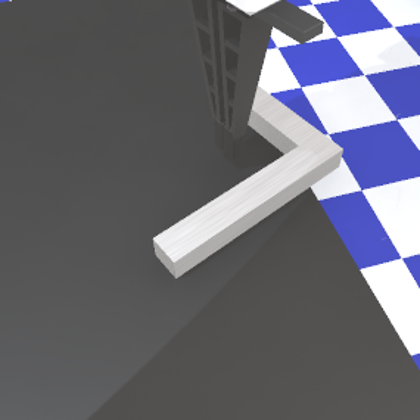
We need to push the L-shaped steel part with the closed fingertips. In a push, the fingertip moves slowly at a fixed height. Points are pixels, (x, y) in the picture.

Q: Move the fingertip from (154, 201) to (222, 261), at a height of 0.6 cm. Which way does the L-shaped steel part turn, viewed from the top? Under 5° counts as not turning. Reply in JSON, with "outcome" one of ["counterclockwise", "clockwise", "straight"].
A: {"outcome": "counterclockwise"}
